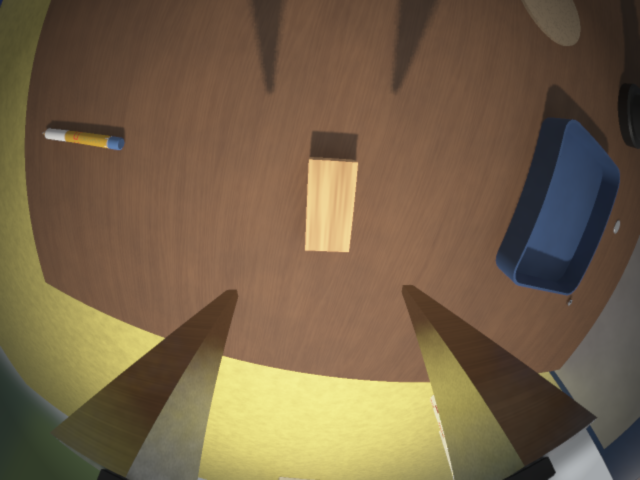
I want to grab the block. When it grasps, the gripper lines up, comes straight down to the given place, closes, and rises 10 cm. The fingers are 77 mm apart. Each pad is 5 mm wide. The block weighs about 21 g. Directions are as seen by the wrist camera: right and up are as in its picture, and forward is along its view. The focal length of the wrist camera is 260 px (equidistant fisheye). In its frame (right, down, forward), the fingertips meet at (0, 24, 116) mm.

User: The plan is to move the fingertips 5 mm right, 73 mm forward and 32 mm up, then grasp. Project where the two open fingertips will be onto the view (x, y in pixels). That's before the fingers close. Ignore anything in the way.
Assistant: (274, 229) and (378, 227)

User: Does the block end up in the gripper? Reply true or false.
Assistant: true

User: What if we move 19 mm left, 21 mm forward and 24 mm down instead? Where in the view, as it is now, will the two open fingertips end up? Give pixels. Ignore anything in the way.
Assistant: (220, 324) and (356, 324)

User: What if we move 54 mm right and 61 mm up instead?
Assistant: (353, 161) and (490, 169)

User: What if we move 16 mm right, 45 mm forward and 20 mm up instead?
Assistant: (284, 248) and (404, 244)

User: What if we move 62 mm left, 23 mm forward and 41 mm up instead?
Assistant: (158, 212) and (277, 205)

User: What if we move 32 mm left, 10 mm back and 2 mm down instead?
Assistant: (169, 296) and (335, 299)

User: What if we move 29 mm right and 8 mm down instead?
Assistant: (298, 311) and (453, 300)

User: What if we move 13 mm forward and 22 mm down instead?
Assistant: (247, 327) and (392, 324)

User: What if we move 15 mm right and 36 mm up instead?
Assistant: (267, 214) and (431, 211)
